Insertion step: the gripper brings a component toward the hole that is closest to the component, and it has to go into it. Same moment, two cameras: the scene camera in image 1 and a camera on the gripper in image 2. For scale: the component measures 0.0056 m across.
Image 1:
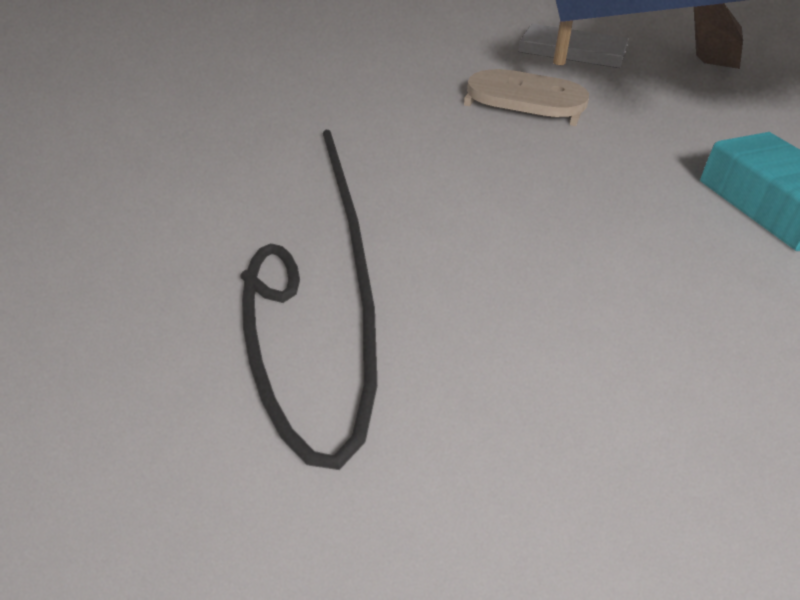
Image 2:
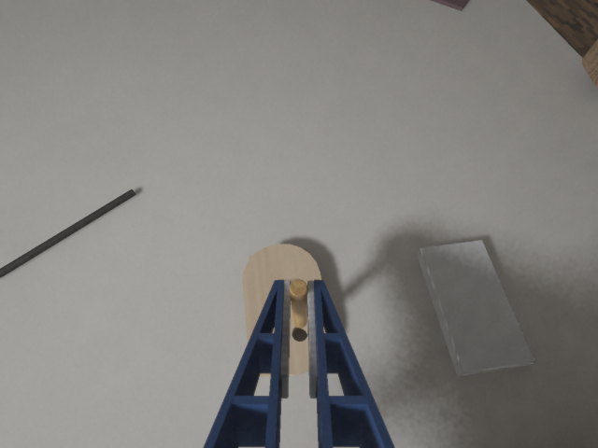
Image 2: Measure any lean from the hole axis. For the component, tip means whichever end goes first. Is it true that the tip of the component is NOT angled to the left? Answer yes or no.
yes
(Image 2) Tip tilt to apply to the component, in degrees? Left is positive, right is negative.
+2°
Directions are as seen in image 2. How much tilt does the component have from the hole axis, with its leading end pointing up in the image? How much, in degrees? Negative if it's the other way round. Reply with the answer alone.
0
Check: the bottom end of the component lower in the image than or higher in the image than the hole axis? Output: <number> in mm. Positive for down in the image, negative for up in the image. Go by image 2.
-1.8
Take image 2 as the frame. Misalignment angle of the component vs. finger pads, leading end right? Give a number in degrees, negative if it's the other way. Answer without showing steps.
1
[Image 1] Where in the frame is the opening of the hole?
[557, 88]
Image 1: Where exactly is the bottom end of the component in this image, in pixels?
[559, 63]
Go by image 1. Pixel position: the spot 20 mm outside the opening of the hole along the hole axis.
[566, 45]
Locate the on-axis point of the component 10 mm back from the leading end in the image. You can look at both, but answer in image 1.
[562, 41]
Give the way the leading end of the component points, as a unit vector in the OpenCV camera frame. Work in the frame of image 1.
[-0.01, 0.74, 0.68]
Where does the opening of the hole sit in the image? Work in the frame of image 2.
[299, 333]
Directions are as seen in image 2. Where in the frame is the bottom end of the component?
[300, 320]
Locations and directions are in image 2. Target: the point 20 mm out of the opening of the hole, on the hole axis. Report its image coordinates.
[300, 319]
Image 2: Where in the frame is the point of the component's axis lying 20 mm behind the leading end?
[299, 303]
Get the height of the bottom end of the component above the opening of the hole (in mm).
11.9
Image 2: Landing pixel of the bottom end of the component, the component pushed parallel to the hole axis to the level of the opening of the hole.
[299, 329]
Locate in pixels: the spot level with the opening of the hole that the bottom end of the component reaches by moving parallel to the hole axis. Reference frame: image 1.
[554, 88]
